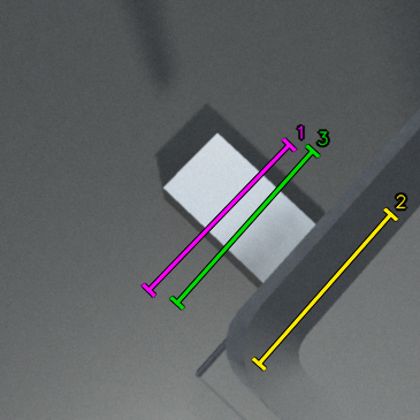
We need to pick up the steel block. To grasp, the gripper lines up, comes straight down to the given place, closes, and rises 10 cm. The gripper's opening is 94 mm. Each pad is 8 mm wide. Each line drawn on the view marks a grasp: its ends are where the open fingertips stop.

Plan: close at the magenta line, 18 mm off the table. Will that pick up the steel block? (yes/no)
yes
